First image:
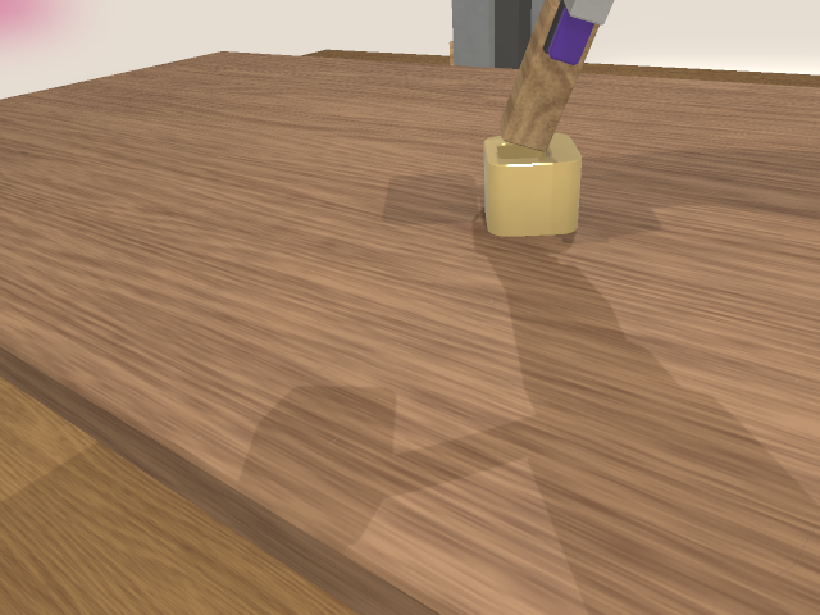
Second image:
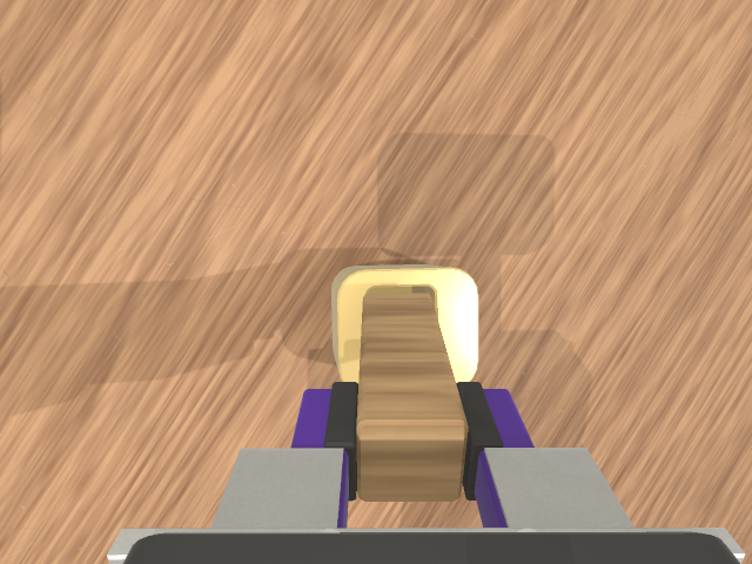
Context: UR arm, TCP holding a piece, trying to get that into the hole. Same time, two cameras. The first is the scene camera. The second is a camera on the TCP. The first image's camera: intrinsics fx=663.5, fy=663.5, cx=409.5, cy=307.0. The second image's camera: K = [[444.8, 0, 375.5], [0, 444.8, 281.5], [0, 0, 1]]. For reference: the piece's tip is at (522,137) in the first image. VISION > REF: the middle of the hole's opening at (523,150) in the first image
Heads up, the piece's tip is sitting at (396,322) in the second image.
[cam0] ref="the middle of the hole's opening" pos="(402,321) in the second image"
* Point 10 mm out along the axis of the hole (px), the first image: (523,133)
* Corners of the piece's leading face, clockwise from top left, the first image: (500,122), (540,133), (544,152), (502,141)
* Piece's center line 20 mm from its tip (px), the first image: (534,105)
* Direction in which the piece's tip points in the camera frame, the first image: [-0.25, 0.75, 0.62]
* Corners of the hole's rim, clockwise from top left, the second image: (366,288), (435,285), (436,354), (368,357)
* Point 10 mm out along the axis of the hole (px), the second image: (407,325)
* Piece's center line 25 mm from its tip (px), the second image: (400,356)
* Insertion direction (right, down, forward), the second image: [-0.16, -0.07, 0.98]
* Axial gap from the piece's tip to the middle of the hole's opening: 9 mm
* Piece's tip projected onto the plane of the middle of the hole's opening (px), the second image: (392,319)
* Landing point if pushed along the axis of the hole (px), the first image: (522,152)

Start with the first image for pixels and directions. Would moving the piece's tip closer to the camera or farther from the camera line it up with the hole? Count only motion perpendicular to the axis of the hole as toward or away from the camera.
Farther

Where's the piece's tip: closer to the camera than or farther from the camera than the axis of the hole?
Closer

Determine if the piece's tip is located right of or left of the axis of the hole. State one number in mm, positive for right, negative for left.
-1

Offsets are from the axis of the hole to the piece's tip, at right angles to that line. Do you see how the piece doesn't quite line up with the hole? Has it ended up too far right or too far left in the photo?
It's ended up too far left.

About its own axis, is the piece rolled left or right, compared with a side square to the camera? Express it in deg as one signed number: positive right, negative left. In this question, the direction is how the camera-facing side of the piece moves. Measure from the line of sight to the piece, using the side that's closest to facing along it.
13

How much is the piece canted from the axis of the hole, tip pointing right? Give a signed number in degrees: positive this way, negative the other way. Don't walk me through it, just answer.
-20

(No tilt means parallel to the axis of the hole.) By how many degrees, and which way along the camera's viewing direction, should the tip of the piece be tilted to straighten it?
7° toward the camera

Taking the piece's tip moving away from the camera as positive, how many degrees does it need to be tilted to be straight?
-7°
